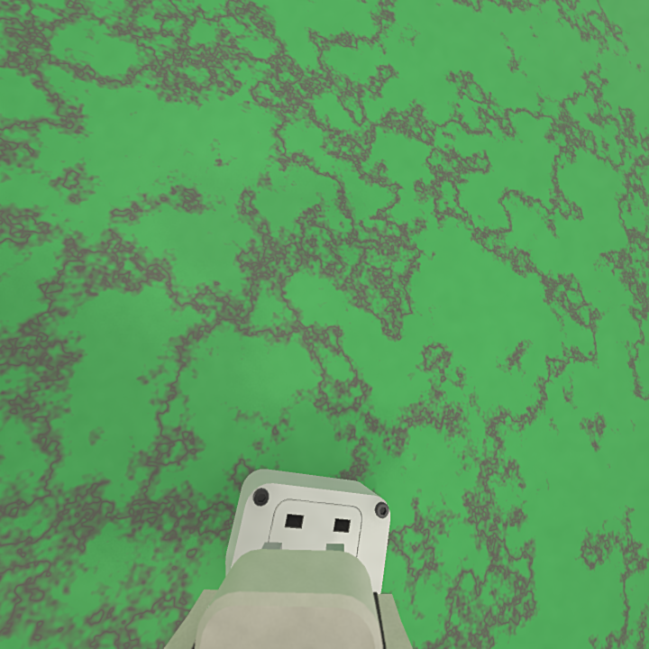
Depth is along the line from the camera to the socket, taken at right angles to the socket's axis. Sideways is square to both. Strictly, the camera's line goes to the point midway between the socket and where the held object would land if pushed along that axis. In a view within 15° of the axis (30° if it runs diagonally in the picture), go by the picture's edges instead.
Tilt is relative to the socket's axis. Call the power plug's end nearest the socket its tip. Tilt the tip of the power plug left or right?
Left
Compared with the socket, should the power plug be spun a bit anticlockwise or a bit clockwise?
clockwise
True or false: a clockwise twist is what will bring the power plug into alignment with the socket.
True
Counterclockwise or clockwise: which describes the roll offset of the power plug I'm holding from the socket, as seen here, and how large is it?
Counterclockwise, 10.9°.
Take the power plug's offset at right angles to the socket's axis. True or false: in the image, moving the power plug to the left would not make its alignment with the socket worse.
False
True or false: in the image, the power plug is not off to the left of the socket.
False
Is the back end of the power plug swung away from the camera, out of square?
No
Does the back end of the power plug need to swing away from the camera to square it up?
Yes
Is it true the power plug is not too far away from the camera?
Yes
